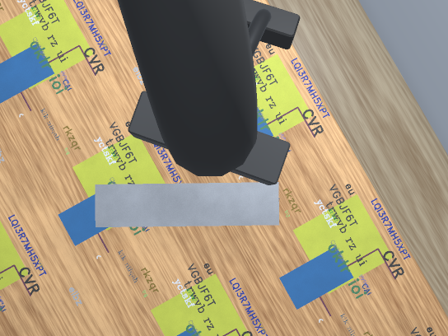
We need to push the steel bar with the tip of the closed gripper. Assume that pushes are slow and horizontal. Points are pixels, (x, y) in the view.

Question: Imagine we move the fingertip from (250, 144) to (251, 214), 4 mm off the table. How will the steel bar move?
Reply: It slides, and turns clockwise by about 20° (seen from above).
